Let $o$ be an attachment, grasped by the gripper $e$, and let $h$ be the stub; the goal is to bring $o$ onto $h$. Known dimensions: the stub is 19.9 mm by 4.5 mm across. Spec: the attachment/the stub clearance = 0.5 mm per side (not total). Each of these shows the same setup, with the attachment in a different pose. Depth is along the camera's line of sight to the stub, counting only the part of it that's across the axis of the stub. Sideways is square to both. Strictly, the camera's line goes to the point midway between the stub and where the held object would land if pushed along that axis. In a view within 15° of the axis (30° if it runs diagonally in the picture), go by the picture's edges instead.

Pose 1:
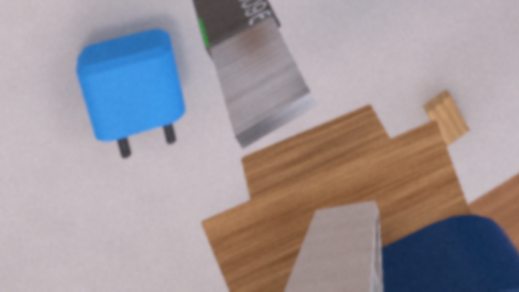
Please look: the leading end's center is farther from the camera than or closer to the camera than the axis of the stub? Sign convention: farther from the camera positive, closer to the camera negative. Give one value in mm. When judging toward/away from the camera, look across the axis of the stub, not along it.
-0.3
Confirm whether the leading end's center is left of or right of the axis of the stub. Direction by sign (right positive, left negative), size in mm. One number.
4.8
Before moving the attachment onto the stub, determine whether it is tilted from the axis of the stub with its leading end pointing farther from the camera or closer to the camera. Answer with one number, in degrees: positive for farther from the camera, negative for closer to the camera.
0
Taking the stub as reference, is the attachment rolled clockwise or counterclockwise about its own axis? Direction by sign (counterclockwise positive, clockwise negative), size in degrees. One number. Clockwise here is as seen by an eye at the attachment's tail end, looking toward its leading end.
-9

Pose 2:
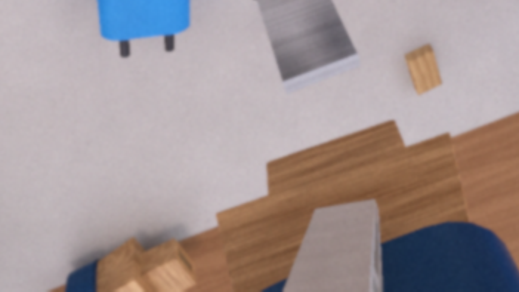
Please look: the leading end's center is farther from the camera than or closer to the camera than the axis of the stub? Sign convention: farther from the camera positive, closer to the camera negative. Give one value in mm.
2.8
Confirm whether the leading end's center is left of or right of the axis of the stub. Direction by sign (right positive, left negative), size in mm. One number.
-4.0
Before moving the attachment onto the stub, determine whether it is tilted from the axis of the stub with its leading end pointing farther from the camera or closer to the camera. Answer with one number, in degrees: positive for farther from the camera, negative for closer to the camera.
16
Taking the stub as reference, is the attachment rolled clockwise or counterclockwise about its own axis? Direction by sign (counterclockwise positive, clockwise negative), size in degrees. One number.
0

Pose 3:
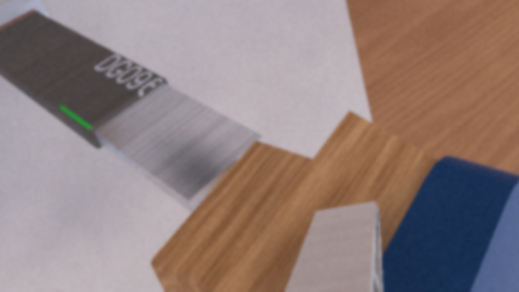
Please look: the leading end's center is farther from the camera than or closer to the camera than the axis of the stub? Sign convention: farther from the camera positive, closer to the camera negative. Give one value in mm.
-5.0
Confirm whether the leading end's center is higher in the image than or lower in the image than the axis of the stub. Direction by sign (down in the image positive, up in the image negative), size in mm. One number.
8.0
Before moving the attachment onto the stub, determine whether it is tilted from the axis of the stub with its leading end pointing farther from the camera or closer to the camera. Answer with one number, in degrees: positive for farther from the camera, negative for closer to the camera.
-8
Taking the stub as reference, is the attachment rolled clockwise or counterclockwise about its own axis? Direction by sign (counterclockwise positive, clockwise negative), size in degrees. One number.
0

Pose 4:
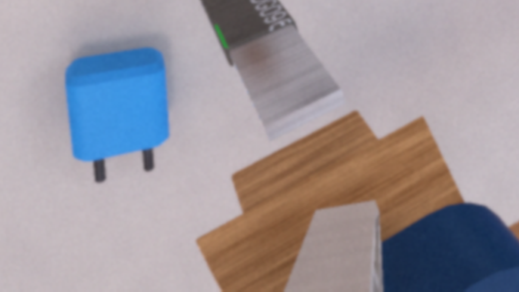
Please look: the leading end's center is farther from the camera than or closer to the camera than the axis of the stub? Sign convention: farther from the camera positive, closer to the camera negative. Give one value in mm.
0.4
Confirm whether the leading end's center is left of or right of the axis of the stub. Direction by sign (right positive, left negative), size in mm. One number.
-5.5
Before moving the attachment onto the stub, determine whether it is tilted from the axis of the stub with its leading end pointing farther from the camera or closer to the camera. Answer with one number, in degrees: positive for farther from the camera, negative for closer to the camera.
-2
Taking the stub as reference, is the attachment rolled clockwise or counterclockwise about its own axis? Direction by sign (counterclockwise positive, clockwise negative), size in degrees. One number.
1

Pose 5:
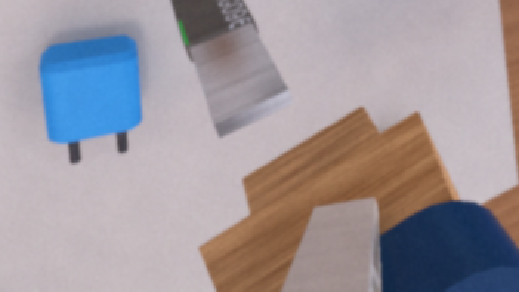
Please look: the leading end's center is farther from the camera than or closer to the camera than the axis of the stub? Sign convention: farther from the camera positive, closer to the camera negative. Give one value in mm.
-0.8
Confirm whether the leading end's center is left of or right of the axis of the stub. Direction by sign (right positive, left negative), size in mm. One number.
7.7
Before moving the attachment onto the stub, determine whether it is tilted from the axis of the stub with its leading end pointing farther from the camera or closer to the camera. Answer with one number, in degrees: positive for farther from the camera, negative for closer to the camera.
3
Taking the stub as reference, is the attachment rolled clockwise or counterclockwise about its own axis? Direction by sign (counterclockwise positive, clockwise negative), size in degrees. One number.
9

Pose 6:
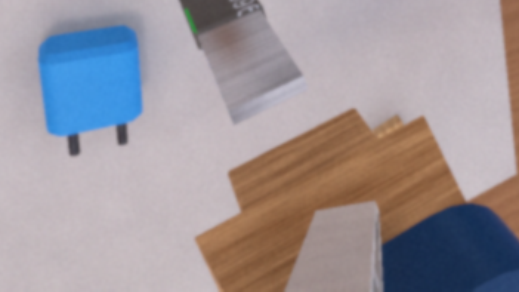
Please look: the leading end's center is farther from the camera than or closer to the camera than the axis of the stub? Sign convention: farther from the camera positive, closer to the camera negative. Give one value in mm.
0.0
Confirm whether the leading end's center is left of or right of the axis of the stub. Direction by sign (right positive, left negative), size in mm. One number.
0.0
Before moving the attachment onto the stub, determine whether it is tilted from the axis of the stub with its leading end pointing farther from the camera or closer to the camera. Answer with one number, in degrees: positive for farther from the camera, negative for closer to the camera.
0
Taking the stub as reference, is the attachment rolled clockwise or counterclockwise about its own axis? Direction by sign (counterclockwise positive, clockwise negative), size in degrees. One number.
0

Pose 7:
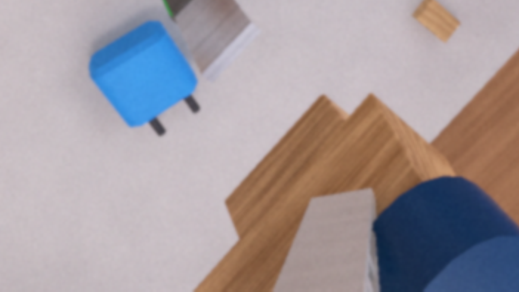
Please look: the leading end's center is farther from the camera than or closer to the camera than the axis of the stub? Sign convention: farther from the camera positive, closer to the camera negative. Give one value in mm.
-0.2
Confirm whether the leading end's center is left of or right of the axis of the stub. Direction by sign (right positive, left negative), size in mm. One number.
-0.4
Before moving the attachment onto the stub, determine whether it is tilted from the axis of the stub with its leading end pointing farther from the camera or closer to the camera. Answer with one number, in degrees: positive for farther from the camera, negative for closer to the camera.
0
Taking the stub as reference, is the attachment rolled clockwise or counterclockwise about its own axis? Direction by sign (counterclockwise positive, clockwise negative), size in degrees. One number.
0
